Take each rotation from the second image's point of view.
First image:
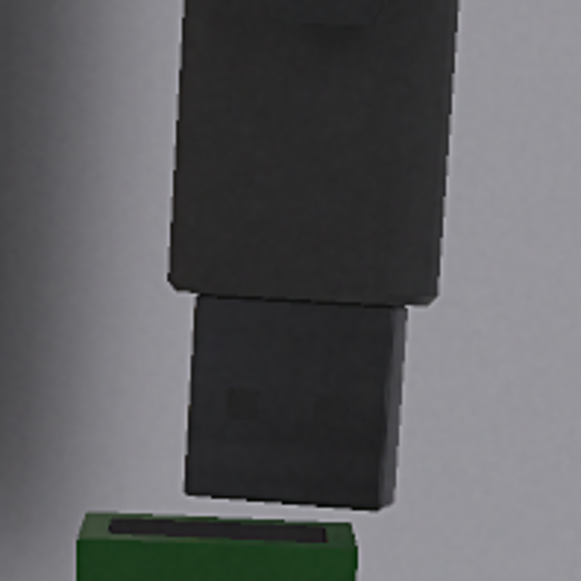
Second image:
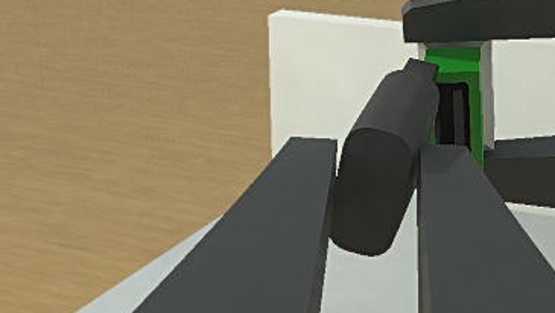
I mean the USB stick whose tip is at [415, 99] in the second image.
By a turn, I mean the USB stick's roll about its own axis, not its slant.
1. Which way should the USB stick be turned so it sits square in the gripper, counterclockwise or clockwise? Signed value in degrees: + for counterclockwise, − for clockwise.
+8.7
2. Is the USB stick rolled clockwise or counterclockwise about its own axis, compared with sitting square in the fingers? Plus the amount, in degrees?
Clockwise, 8.7°
